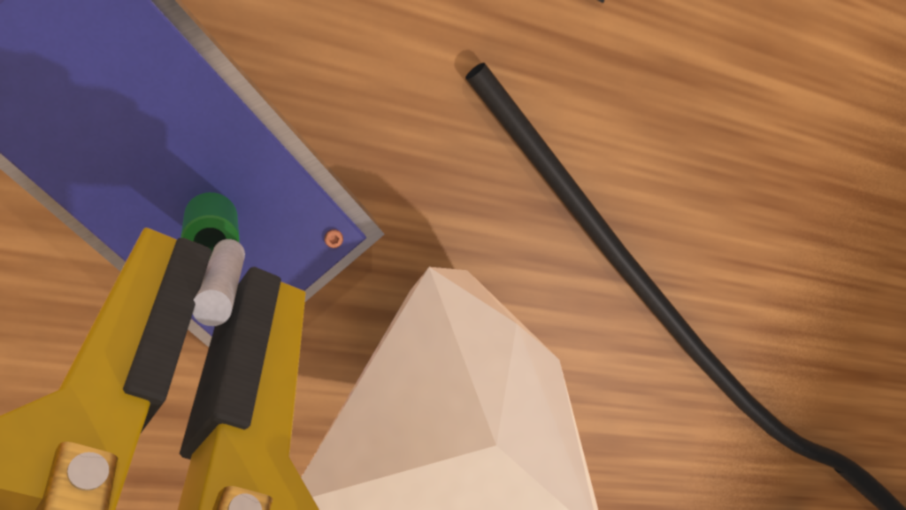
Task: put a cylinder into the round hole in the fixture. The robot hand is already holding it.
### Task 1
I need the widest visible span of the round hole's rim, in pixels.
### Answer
34 px
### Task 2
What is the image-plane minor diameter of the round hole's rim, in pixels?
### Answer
30 px
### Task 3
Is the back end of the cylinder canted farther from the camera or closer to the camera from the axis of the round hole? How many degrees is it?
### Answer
Closer, 4°
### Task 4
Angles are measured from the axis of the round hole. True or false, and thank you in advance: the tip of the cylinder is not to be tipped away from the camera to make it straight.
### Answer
True
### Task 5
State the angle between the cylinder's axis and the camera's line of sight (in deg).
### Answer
17°
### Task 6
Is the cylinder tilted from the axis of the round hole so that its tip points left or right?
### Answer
Right
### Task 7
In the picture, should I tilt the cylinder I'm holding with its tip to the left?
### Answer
Yes
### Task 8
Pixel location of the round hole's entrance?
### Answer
[210, 242]
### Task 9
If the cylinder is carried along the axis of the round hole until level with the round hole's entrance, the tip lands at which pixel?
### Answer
[228, 251]
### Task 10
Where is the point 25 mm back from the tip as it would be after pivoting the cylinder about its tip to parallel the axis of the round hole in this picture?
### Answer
[231, 307]
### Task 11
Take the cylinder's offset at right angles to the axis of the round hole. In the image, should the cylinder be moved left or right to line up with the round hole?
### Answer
Left
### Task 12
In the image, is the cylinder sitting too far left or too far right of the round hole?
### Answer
Right
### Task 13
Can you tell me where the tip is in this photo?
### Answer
[229, 254]
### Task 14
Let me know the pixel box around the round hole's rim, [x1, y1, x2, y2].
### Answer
[193, 227, 226, 257]
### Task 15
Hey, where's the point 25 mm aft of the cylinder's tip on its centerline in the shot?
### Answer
[215, 297]
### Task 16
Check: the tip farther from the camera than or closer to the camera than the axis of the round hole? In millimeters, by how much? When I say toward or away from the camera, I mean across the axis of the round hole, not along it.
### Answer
Farther, 2 mm
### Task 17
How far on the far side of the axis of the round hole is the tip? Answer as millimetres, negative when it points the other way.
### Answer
2
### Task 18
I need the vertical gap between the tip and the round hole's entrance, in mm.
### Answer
2 mm
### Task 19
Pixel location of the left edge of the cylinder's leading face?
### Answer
[213, 253]
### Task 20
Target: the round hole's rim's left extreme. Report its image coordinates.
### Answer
[193, 242]
